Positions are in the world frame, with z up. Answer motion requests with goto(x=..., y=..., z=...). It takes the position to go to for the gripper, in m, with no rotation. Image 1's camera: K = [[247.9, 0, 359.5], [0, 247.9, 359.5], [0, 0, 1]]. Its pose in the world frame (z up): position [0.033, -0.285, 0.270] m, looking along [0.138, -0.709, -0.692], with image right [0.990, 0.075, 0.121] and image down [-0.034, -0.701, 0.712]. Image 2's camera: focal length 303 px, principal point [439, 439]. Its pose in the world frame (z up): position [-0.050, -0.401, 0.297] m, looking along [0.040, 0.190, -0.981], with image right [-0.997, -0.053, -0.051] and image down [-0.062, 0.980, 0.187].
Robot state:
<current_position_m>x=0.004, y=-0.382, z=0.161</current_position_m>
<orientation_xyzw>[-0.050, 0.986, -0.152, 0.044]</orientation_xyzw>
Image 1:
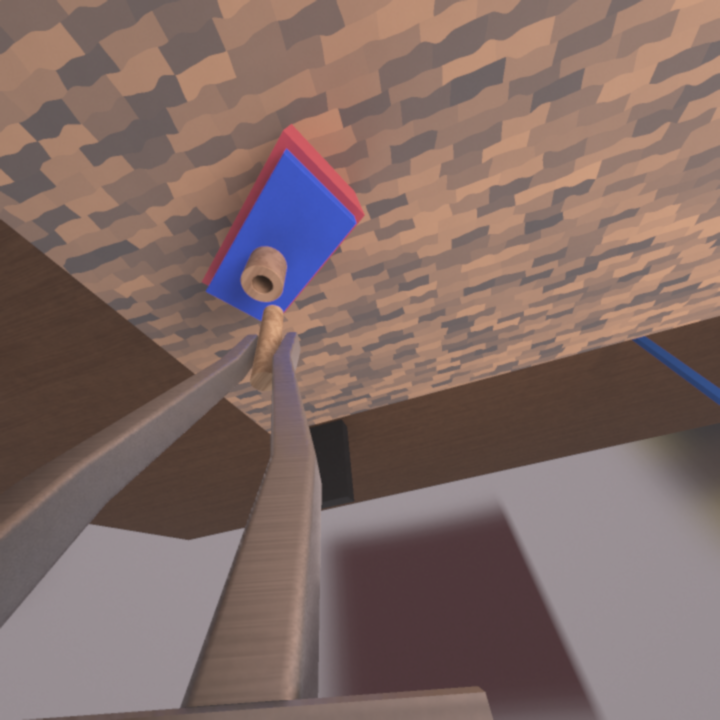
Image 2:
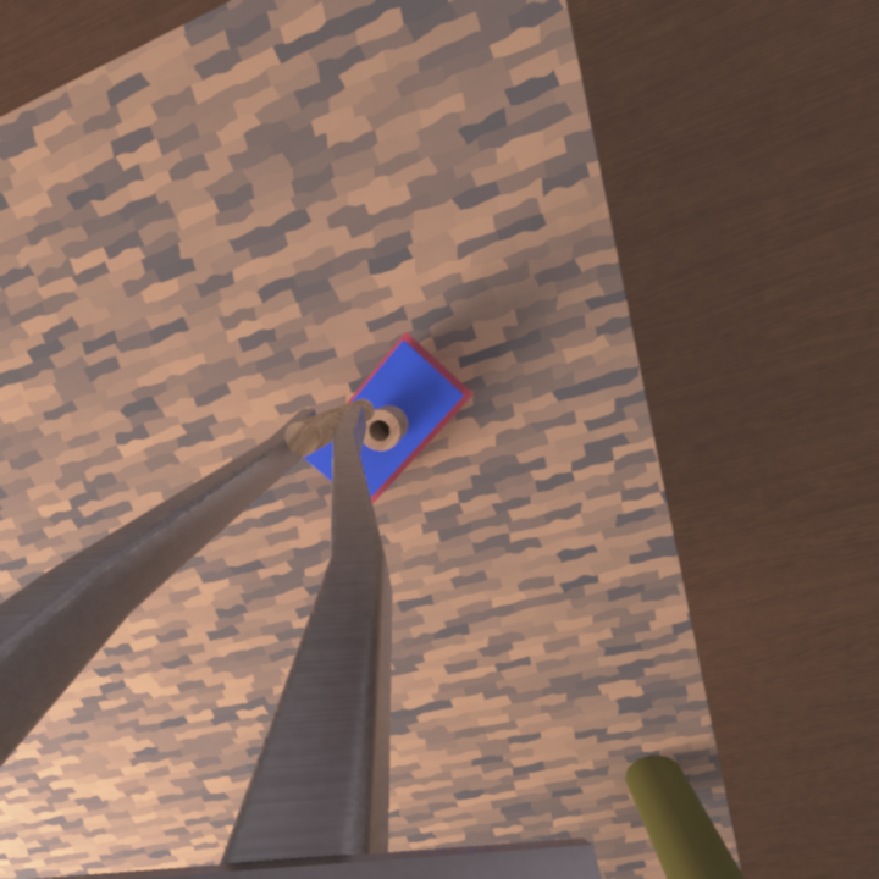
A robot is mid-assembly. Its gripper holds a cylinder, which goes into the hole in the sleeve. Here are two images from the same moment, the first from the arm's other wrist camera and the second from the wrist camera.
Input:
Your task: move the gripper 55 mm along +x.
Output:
goto(x=0.059, y=-0.382, z=0.161)
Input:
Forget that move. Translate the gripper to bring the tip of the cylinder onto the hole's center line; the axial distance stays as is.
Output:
goto(x=-0.002, y=-0.369, z=0.161)
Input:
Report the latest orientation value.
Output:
[-0.050, 0.986, -0.152, 0.044]
